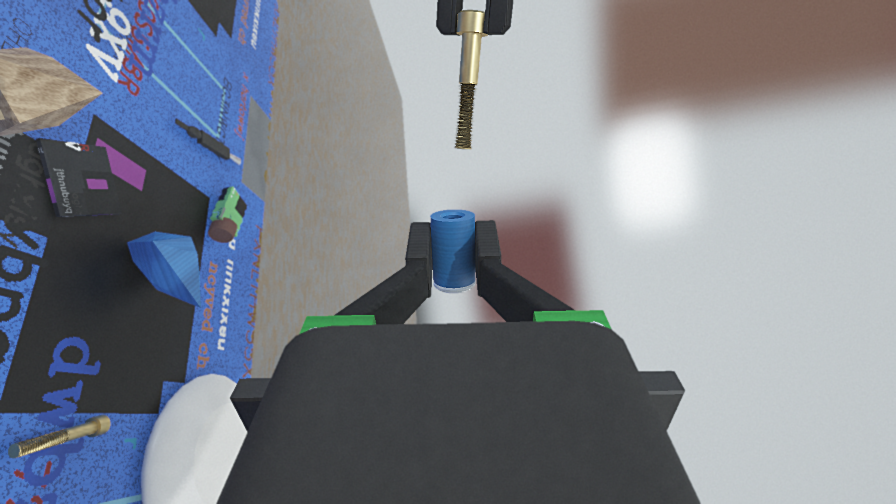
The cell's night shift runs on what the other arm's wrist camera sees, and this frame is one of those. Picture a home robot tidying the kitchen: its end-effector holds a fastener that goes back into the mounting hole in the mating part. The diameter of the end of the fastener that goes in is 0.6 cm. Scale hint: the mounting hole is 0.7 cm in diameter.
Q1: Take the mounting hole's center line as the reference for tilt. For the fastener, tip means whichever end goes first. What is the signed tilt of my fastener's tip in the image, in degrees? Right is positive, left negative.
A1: -6°
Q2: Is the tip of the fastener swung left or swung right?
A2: It's swung left.
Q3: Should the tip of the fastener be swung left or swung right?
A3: It should be swung right.
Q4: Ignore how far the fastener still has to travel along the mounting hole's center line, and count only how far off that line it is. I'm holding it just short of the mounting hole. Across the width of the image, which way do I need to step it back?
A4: To the left.
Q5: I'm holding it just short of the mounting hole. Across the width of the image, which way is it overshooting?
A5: To the right.
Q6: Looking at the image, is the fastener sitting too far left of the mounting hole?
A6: No
